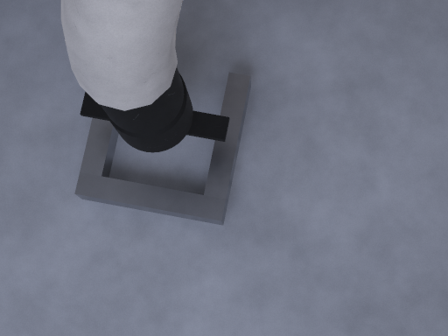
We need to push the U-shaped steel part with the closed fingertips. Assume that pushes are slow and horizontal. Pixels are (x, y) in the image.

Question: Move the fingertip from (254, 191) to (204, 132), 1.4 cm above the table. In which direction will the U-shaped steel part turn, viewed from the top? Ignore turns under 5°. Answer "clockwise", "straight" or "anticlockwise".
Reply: anticlockwise
